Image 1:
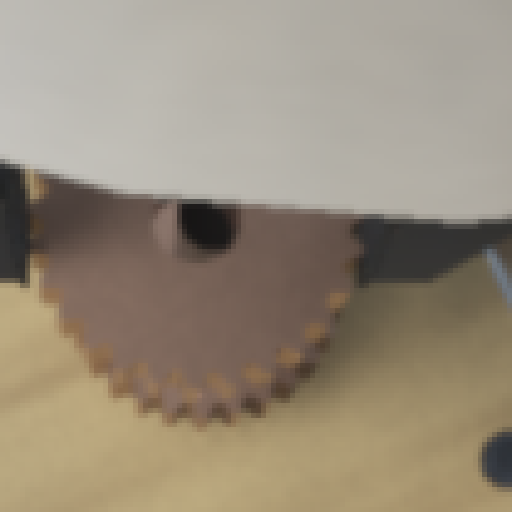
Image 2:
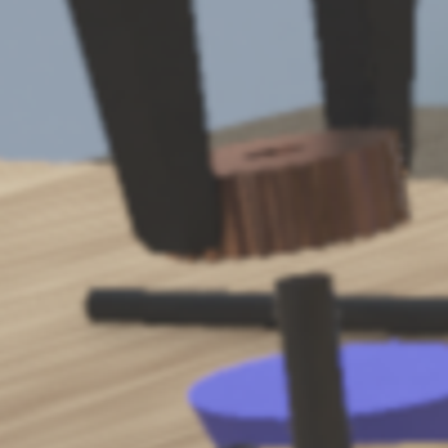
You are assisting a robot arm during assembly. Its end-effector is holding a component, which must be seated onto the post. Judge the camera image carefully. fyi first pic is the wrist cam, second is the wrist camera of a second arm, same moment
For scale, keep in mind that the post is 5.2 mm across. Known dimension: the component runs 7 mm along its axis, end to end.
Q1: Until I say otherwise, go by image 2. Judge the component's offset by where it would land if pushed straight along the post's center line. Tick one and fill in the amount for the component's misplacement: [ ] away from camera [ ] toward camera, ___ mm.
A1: Away from camera, 2.9 mm
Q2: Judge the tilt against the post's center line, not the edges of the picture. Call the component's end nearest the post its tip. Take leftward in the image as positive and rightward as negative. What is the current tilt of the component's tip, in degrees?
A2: -2.8°
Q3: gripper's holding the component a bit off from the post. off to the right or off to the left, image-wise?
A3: to the left
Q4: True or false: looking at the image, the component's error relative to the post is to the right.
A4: False
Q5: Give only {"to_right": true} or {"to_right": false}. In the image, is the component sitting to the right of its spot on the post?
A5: {"to_right": false}
